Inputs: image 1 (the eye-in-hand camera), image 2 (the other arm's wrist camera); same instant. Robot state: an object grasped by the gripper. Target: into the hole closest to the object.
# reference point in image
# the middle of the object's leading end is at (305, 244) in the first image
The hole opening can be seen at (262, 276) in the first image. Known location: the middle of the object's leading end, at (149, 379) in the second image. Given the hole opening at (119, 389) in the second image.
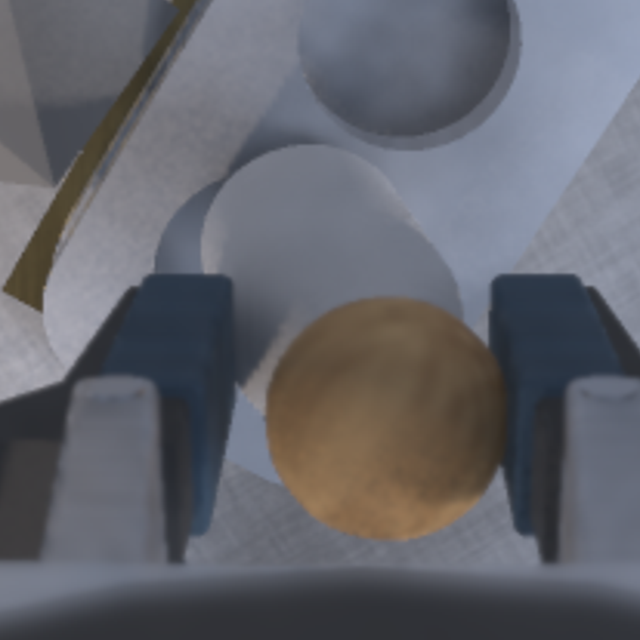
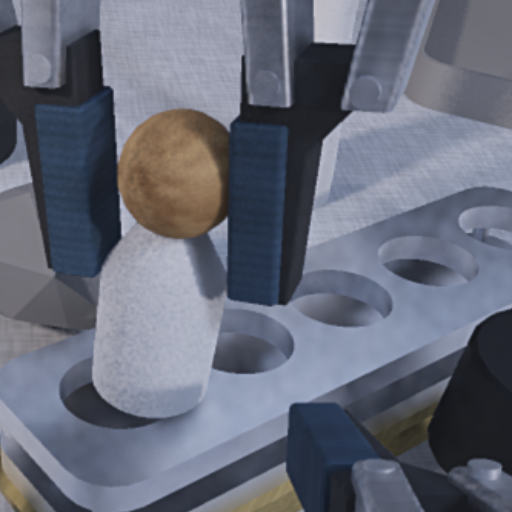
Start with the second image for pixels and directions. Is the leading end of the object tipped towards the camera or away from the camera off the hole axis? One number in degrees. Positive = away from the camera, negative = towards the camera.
4

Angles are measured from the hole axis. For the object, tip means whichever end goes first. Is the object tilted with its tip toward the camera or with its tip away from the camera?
It's tilted 4° with its tip away from the camera.

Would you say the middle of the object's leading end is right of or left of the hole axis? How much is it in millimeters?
6 mm right

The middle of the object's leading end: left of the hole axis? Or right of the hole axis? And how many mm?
6 mm right

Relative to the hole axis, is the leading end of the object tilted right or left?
Left

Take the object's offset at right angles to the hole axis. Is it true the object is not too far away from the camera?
No

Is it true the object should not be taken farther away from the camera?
Yes
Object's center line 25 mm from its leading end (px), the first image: (341, 321)
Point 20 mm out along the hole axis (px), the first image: (268, 333)
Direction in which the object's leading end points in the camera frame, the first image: [-0.18, -0.36, 0.92]
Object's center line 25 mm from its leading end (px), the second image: (163, 284)
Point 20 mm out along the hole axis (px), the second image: (121, 311)
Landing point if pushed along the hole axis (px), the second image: (149, 383)
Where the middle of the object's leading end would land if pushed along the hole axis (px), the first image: (304, 240)
